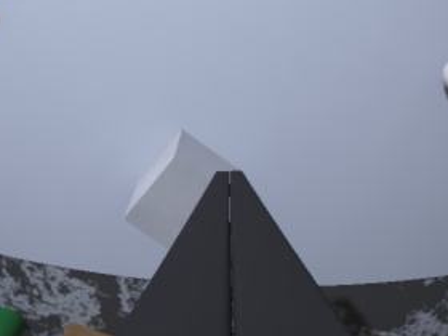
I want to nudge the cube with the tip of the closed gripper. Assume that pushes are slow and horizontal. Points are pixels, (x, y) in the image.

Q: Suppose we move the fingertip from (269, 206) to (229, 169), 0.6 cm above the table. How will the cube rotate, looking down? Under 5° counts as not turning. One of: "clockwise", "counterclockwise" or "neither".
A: counterclockwise
